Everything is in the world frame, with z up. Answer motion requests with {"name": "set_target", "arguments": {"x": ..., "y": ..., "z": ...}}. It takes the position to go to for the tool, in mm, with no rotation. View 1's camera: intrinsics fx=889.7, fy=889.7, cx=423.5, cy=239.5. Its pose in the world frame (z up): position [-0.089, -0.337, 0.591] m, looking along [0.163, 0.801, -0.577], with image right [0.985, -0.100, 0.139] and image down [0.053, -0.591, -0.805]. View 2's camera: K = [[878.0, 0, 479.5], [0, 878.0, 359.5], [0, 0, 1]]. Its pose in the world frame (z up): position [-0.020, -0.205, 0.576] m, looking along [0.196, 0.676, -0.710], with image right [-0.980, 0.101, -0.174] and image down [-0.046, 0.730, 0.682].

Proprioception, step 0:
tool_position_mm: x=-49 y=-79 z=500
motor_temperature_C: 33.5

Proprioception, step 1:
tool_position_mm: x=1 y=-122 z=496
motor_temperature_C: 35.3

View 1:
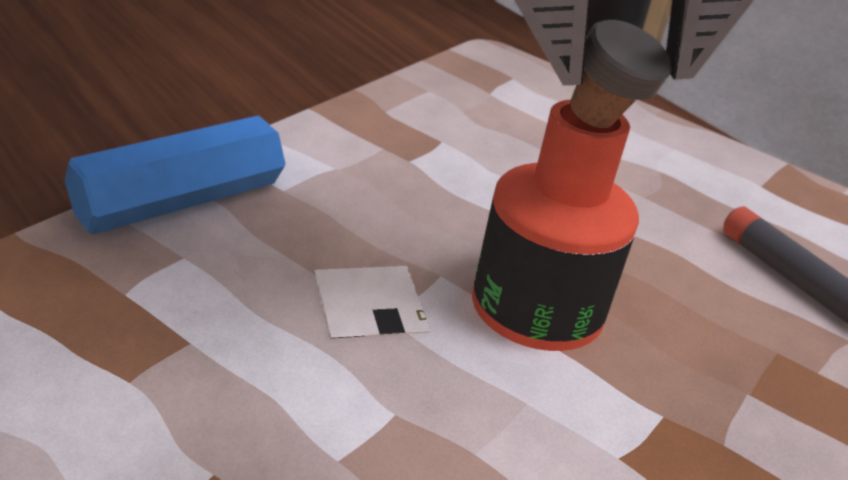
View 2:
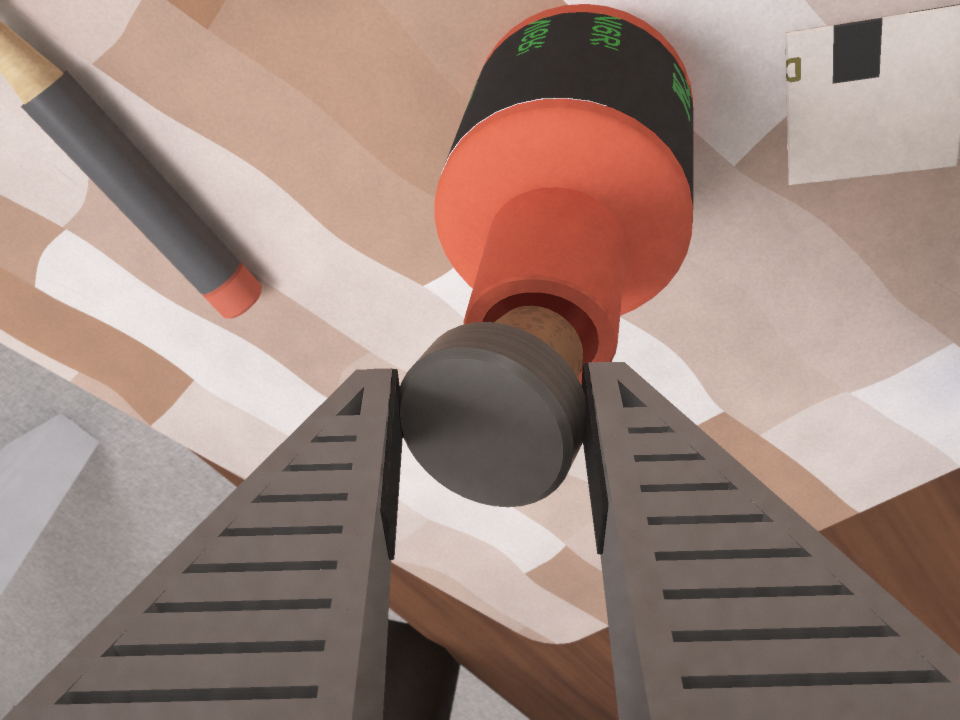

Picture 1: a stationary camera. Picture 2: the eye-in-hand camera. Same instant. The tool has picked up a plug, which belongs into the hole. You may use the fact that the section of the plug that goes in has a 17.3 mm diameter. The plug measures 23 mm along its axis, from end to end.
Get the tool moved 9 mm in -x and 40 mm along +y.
{"name": "set_target", "arguments": {"x": -8, "y": -82, "z": 496}}
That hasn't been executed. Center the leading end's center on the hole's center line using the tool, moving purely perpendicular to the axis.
{"name": "set_target", "arguments": {"x": 1, "y": -122, "z": 496}}
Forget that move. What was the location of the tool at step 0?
x=-49 y=-79 z=500
